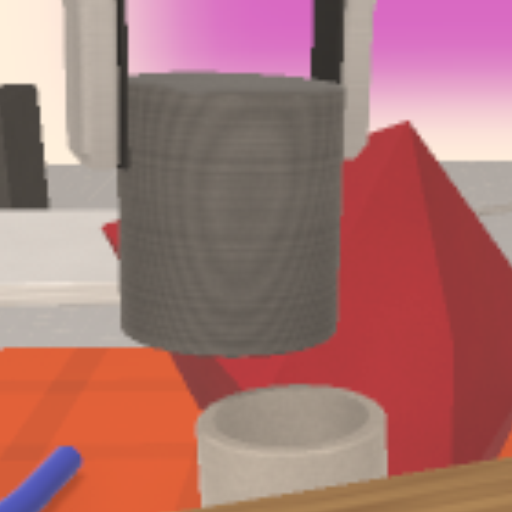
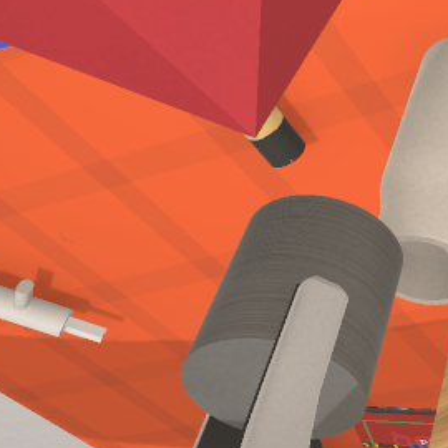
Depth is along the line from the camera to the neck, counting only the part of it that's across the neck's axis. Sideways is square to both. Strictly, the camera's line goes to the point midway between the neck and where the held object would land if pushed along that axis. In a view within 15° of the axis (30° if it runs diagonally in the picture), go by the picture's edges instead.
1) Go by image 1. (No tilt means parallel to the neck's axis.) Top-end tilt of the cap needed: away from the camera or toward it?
The top end needs tilting 2° toward the camera.
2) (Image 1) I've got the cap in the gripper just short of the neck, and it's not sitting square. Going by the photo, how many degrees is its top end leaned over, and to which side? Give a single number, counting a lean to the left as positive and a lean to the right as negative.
-3°
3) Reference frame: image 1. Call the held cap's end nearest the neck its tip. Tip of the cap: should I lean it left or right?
Right.
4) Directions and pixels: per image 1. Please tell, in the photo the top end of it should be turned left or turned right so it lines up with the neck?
left
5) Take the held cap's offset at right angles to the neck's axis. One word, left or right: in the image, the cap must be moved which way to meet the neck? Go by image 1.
right
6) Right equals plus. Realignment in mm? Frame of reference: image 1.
7.0 mm
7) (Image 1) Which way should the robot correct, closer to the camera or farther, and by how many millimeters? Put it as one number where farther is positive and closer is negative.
-17.7 mm
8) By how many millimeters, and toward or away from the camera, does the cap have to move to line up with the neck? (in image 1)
17.7 mm toward the camera.
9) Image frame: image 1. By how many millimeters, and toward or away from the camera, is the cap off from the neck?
17.7 mm away from the camera.
